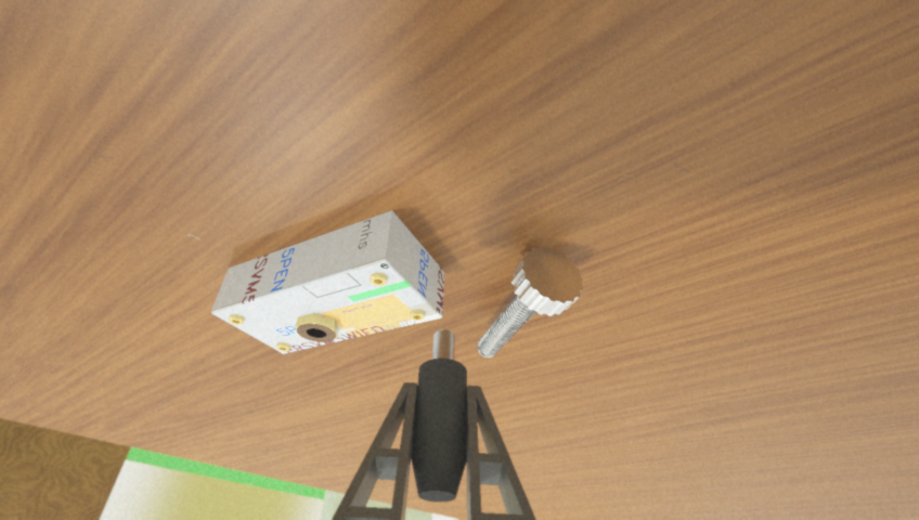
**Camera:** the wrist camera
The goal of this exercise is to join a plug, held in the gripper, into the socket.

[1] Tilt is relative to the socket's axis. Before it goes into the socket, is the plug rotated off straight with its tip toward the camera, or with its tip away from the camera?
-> It's rotated with its tip away from the camera.

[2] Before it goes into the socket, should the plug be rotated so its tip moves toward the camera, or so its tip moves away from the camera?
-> It should be rotated so its tip moves toward the camera.

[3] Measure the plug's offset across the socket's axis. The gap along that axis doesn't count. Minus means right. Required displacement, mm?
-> 35.5 mm

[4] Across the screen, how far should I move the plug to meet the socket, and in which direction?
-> 35.5 mm to the left

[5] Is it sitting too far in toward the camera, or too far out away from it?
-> Too far in toward the camera
